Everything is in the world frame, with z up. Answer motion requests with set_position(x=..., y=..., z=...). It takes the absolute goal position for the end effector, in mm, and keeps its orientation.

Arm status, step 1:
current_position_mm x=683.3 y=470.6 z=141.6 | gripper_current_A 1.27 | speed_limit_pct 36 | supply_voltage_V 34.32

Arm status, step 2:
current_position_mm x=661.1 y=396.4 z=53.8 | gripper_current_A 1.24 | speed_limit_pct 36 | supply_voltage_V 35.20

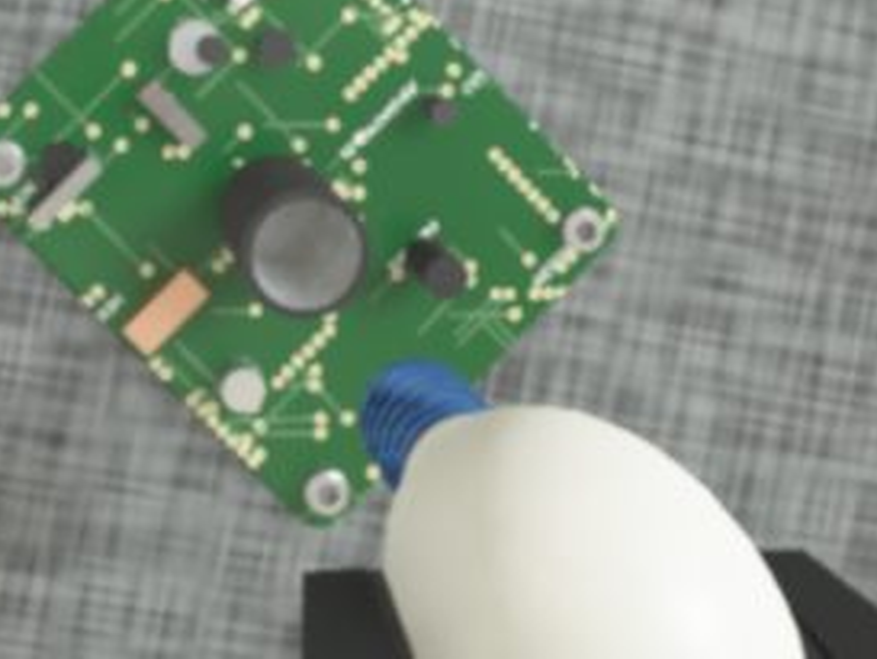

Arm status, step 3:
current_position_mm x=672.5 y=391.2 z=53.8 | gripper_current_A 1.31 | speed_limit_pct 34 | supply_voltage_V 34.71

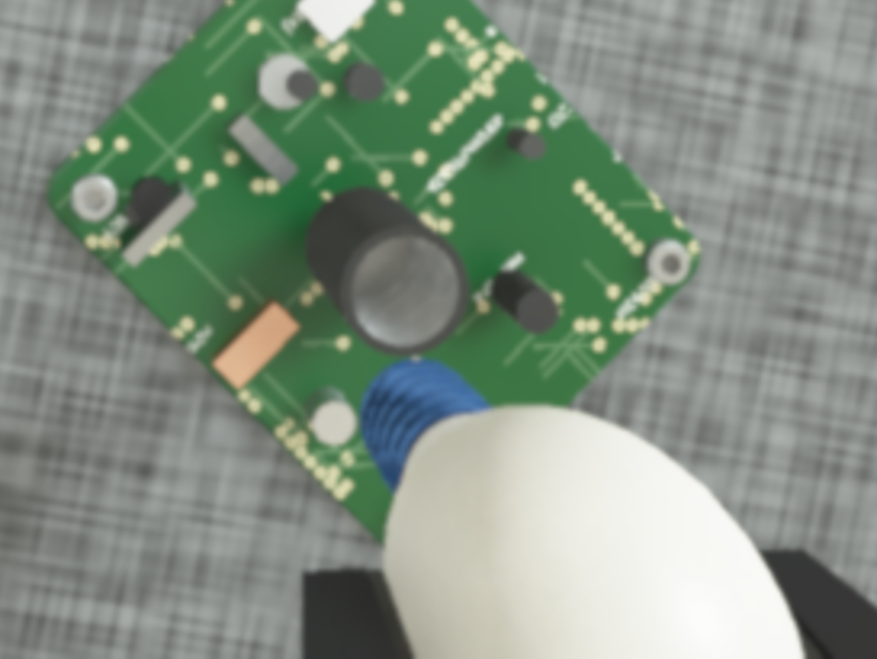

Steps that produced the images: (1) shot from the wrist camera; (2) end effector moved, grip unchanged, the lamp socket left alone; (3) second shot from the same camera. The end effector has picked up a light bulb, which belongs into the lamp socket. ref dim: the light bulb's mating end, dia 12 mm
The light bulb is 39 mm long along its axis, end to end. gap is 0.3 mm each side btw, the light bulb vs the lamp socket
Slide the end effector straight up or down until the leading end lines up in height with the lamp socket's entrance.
set_position(x=672.5, y=391.2, z=38.4)

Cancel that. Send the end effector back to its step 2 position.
set_position(x=661.1, y=396.4, z=53.8)
